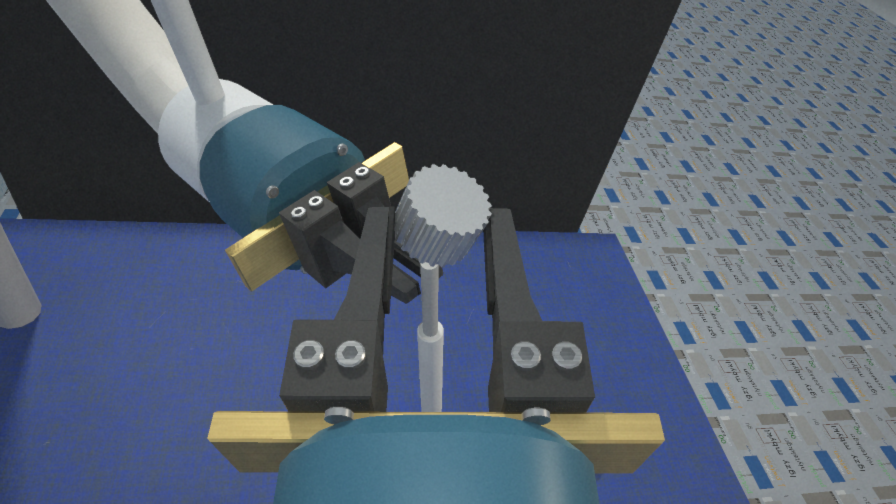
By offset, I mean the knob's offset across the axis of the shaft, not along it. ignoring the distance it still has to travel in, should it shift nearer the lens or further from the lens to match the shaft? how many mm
further from the lens, 13.2 mm

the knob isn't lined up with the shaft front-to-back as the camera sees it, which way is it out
forward, toward the camera

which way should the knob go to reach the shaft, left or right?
left

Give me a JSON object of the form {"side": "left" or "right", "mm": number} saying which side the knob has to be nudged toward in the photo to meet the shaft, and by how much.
{"side": "left", "mm": 0.9}

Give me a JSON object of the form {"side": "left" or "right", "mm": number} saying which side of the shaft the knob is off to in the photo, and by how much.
{"side": "right", "mm": 0.9}

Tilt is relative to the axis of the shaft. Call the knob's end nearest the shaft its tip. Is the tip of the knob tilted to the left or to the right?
The tip is tilted to the left.

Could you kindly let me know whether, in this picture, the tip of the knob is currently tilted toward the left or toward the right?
The tip is tilted toward the left.

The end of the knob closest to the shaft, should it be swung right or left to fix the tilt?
It should be swung right.
